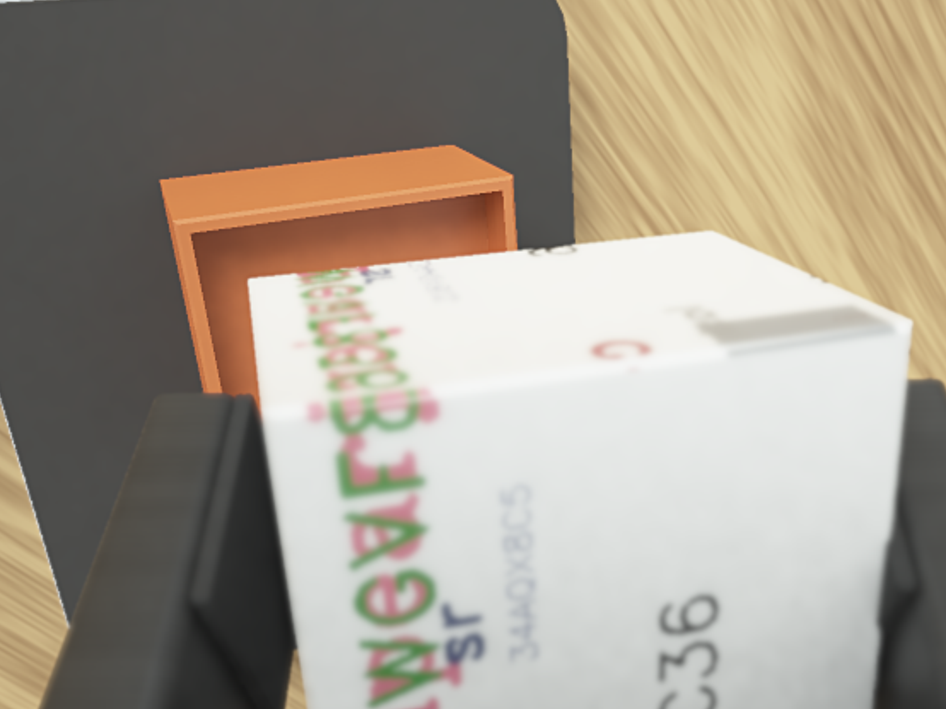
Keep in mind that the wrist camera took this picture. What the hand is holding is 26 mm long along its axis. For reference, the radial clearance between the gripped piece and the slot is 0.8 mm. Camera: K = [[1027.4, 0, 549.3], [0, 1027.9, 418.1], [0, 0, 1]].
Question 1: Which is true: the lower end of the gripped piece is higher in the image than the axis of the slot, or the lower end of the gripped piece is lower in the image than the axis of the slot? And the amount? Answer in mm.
7.4 mm higher
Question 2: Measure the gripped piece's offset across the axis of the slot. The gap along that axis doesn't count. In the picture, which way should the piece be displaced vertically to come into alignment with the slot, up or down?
Down
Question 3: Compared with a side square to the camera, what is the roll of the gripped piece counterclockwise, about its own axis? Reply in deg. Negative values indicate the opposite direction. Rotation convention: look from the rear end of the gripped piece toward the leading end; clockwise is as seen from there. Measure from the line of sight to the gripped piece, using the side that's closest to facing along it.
-26
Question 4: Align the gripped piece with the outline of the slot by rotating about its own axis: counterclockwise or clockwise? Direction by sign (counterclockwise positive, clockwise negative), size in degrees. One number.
+2
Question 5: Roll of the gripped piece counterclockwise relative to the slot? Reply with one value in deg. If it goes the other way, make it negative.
-2
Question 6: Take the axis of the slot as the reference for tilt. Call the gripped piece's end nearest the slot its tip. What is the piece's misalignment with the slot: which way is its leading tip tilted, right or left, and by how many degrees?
Right, 6 degrees
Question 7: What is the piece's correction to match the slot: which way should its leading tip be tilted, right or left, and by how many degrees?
Left, 6 degrees
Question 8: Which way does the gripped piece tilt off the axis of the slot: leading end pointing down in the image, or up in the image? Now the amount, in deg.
2° down
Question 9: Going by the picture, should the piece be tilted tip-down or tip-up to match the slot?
tip-up
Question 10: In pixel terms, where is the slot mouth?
(373, 357)
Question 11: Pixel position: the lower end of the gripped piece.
(504, 467)
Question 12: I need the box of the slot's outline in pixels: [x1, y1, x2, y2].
[190, 190, 520, 520]
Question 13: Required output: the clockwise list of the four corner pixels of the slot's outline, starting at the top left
(190, 233), (502, 190), (520, 457), (247, 520)
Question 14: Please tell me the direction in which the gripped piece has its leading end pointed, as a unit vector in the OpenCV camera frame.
[-0.29, -0.35, 0.89]
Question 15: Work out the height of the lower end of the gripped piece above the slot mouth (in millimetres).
46.7
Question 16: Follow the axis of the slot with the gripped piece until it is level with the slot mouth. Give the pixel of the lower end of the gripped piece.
(365, 298)
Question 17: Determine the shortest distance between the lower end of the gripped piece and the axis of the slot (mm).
7.4
